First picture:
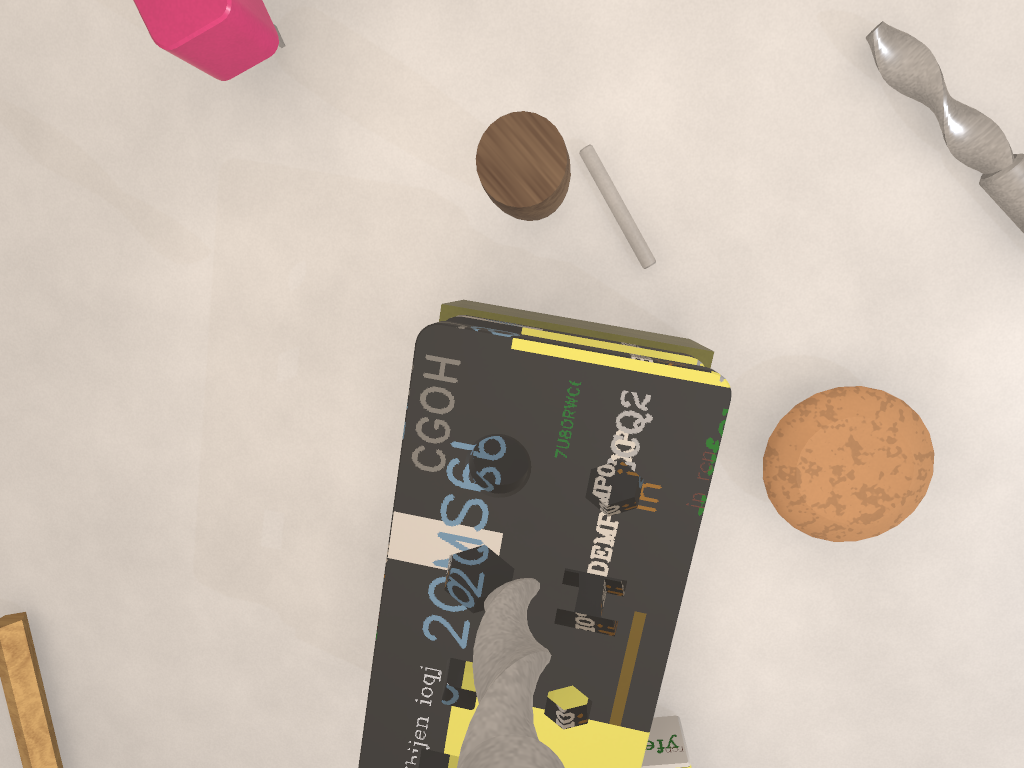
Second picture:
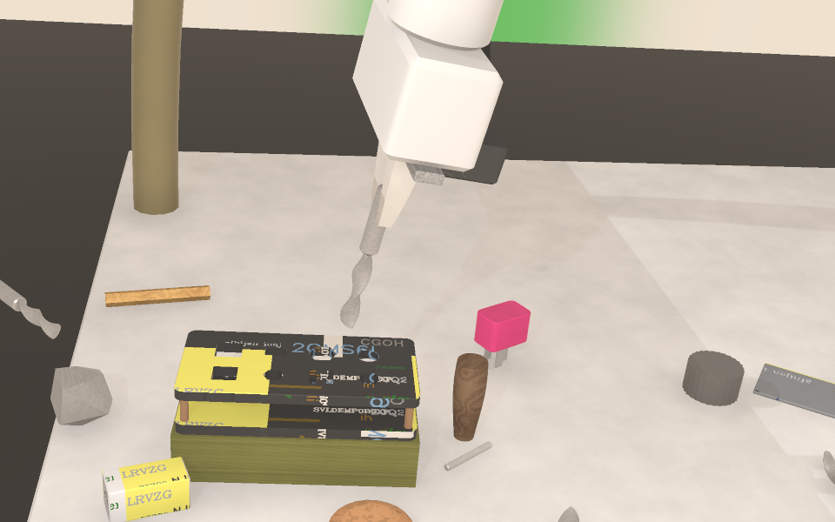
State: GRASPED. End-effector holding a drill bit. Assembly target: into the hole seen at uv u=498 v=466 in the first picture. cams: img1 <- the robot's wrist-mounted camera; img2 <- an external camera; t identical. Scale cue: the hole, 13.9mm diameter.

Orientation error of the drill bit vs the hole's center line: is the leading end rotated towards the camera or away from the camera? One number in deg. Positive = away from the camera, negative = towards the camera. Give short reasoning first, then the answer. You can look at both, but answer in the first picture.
If it were straight, the drill bit would be seen about 31° from end-on
It's seen about 20° from end-on
Its tail end leans 31 - 20 = 11° towards the camera, so its leading end points away from the camera
Answer: 11
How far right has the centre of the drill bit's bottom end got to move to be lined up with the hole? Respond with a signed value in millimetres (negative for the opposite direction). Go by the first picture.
-10.0
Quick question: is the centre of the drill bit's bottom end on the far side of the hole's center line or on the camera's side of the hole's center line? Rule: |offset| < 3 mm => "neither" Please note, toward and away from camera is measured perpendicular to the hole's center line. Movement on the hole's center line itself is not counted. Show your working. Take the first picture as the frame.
The first picture: leading end at (512, 595), hole at (498, 466)
The second picture: leading end at (346, 323), hole at (368, 355)
Let g be the gap along the axis, d the offset away from the first picture's camera, and s the offset to the right in the first picture
s ≈ 10.0 mm
In the first picture it looks 21.3 mm out along the axis: 0.33 g + 0.94 d - 0.1 s = 21.3
In the second picture it looks 18.3 mm out along the axis: 0.85 g + 0.02 d - 0.52 s = 18.3
Solving: g = 27.3 mm, d = 14.1 mm
Answer: far side
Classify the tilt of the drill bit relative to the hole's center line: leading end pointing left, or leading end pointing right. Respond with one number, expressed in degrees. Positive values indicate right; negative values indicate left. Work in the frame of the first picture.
-3
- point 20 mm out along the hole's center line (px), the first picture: (485, 498)
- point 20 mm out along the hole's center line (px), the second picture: (370, 327)
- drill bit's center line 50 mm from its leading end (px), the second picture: (367, 254)
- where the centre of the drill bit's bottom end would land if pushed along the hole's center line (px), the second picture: (344, 361)
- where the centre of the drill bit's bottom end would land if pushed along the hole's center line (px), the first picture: (523, 533)
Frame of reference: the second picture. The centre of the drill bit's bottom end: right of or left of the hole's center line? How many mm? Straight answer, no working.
left, 14.6 mm
